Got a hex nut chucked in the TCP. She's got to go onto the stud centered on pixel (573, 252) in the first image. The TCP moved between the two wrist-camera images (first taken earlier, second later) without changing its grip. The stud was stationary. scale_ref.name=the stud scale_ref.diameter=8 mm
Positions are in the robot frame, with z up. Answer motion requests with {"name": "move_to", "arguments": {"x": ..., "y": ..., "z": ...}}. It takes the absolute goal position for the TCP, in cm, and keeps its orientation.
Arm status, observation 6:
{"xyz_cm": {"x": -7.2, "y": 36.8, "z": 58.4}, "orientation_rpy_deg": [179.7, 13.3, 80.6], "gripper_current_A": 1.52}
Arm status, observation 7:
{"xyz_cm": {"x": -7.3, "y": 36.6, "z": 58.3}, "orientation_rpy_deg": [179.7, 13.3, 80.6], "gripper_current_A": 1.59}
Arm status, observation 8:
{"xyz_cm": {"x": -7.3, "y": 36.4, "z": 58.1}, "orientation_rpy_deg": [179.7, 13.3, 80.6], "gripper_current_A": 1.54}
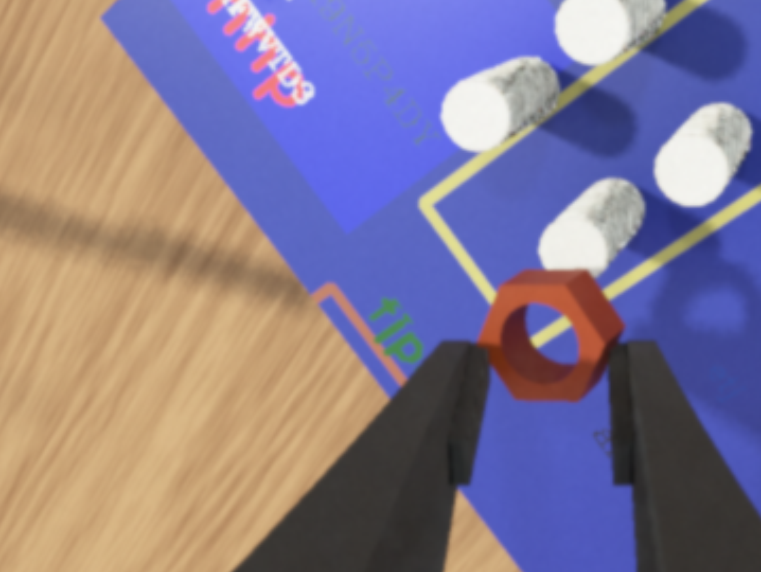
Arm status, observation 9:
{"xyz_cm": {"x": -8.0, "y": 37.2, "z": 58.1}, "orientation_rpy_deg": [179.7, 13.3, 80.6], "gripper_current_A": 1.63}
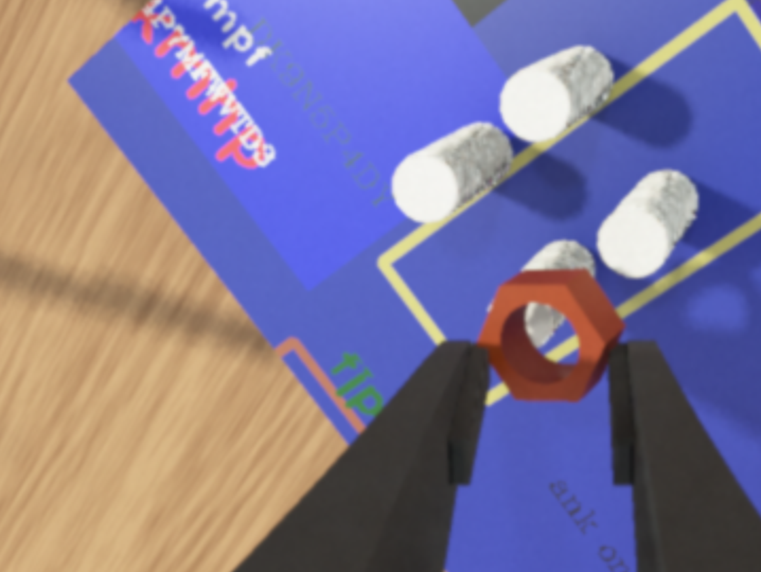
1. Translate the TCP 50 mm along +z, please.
{"name": "move_to", "arguments": {"x": -8.0, "y": 37.2, "z": 63.1}}

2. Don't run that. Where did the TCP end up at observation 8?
{"x": -7.3, "y": 36.4, "z": 58.1}

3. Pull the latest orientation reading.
[179.7, 13.3, 80.6]
